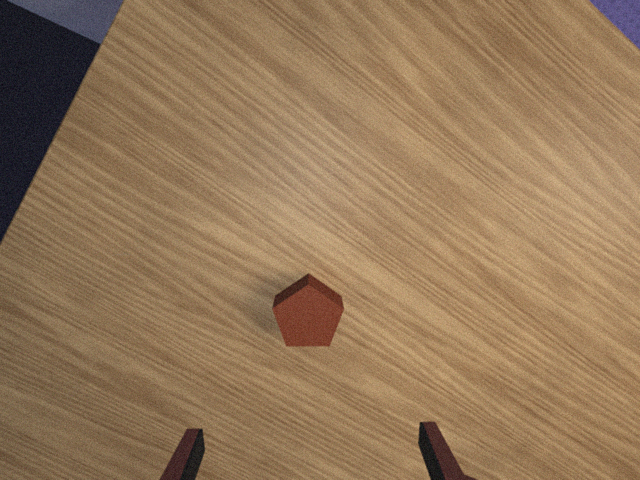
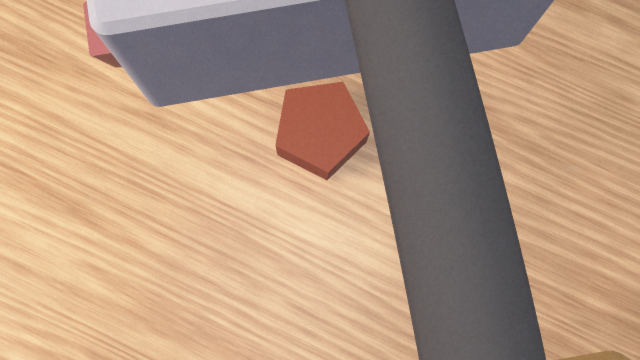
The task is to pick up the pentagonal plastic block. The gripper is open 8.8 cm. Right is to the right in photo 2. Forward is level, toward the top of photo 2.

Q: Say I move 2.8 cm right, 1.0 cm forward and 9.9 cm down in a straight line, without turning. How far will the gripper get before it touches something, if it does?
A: All the way
